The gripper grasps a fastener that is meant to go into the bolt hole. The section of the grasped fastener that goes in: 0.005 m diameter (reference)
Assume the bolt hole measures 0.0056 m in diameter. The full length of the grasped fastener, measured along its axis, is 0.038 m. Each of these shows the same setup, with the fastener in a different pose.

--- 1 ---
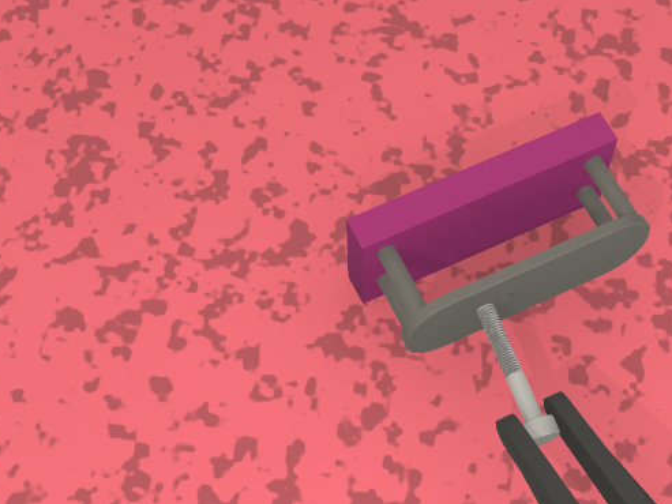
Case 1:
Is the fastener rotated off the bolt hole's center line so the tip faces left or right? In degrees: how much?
6 deg right
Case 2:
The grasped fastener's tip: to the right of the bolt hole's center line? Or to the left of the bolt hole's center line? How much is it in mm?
5.8 mm left
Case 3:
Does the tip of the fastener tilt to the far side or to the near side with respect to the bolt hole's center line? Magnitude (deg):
1 deg to the near side
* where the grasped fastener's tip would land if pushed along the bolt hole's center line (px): [484, 306]
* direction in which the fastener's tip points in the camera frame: [-0.35, -0.86, 0.39]

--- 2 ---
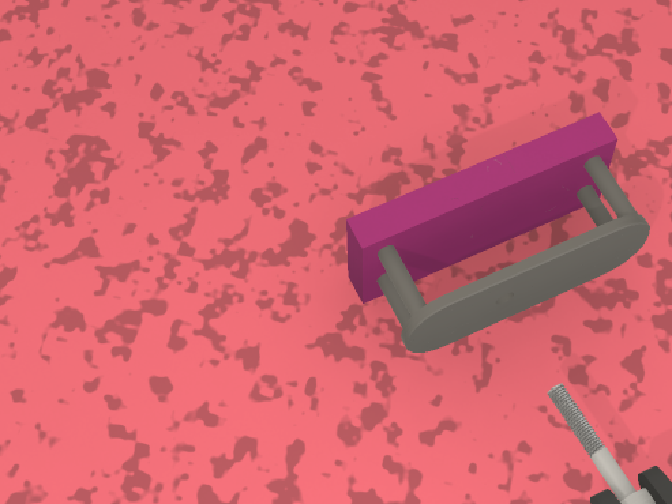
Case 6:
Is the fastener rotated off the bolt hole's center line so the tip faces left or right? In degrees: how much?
4 deg left
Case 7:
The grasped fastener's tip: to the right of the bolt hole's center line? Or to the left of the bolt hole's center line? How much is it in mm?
0.7 mm left
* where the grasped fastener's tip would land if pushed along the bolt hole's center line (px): [504, 302]
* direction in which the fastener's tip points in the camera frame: [-0.49, -0.77, 0.41]

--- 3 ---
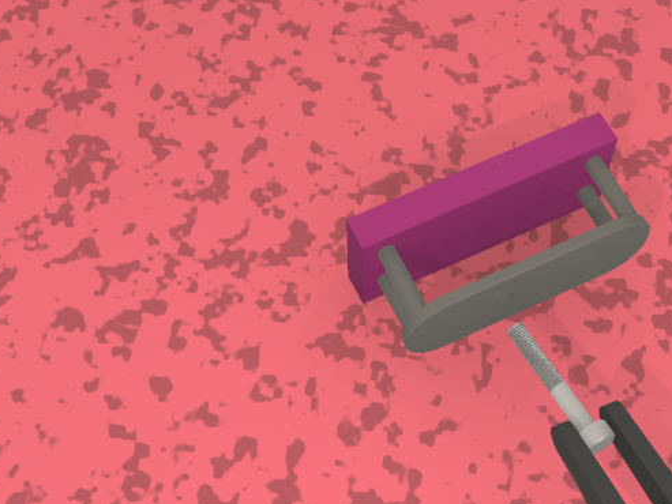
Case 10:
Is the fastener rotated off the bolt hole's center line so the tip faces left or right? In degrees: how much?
5 deg left
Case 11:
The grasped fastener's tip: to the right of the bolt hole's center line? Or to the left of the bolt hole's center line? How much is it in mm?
1.7 mm left
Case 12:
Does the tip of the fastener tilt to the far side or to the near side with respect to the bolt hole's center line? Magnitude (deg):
1 deg to the far side
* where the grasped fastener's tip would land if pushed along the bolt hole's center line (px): [498, 301]
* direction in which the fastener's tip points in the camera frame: [-0.50, -0.74, 0.44]
